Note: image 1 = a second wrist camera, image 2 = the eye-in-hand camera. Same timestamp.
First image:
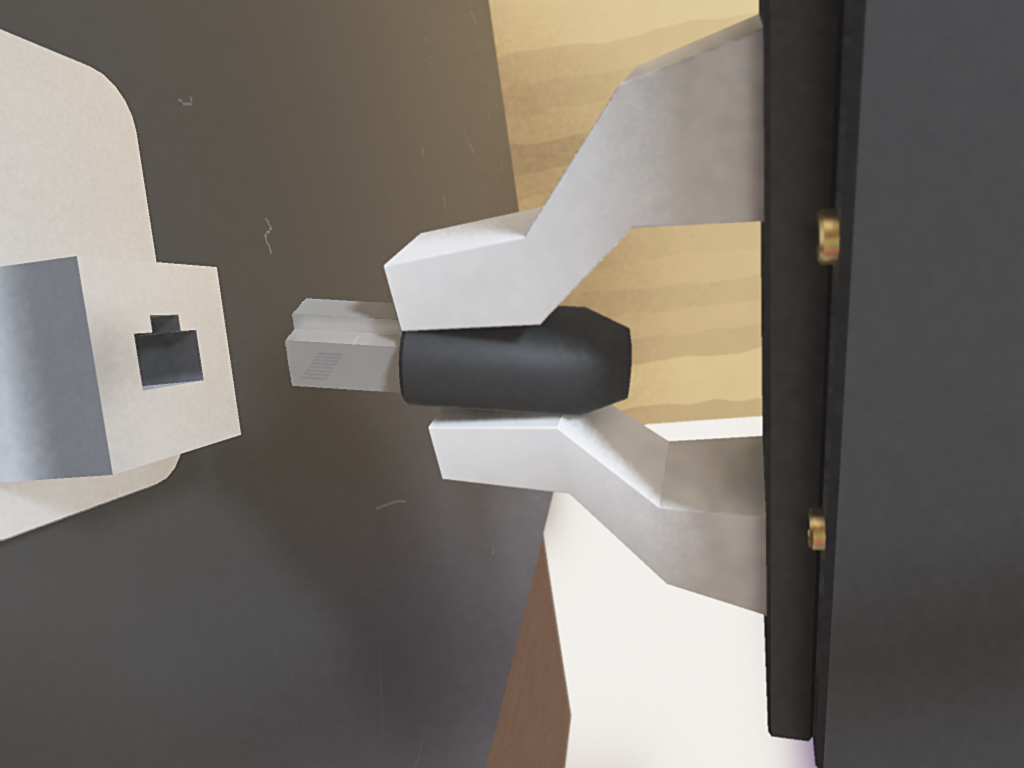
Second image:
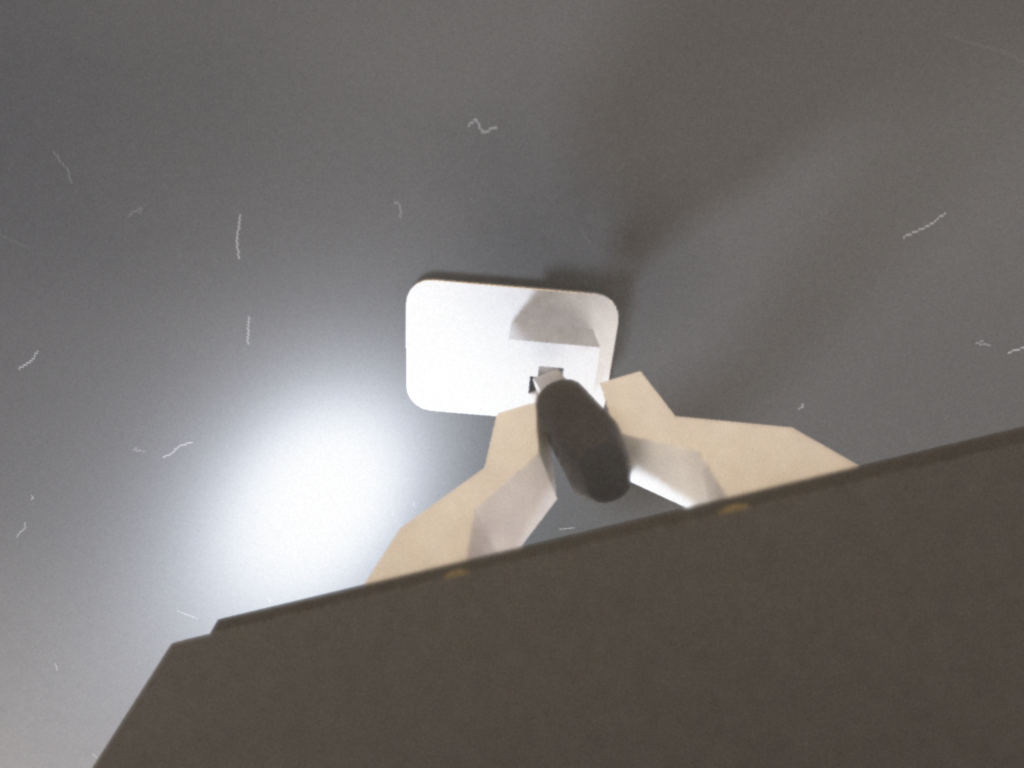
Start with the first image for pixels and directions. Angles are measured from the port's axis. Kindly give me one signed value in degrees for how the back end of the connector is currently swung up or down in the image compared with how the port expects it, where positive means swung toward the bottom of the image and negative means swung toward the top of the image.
+9.1°
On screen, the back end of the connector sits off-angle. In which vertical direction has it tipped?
Down
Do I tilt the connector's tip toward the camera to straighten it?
No.
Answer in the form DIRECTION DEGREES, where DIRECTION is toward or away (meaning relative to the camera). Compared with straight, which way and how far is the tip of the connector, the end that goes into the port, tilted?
toward 7.2
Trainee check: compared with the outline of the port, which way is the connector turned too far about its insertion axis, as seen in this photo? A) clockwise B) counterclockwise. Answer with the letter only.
B
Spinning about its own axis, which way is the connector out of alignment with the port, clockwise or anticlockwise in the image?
It's out anticlockwise.
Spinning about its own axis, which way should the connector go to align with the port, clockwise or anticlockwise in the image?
It should go clockwise.
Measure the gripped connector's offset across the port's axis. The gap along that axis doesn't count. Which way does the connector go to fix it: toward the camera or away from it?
Toward the camera, 5.0 mm.
